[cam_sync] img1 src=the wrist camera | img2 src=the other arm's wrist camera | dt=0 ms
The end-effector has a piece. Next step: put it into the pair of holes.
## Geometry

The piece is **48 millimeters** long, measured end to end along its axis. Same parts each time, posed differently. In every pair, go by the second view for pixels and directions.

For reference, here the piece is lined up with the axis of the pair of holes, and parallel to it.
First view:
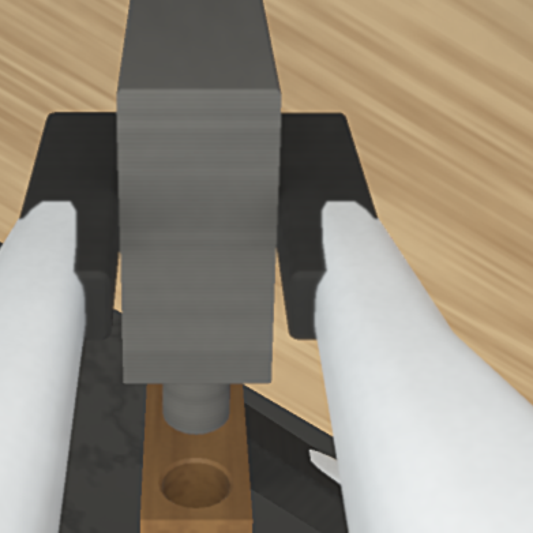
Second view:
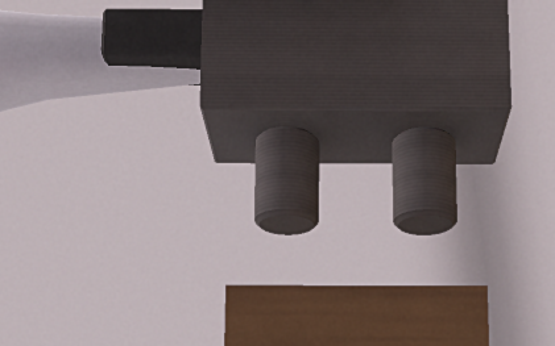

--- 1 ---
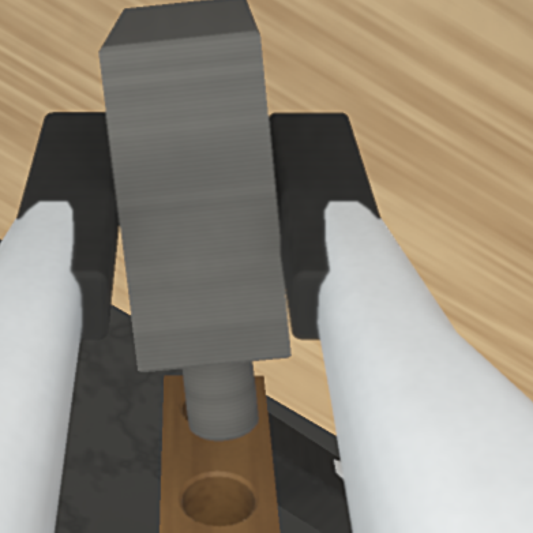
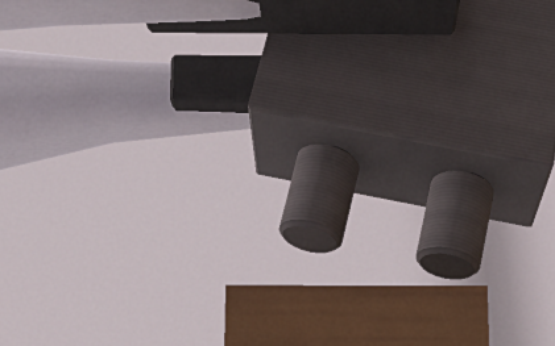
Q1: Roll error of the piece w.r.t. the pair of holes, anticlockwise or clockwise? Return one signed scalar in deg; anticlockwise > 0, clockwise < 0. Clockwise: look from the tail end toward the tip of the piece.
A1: 0.0
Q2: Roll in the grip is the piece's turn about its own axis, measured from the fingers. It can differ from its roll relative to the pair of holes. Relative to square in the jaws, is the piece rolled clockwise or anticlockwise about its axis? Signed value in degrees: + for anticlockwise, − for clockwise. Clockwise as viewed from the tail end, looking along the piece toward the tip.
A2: -0.6
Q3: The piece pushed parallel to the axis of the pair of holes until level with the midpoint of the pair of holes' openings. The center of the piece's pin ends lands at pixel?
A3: (378, 300)
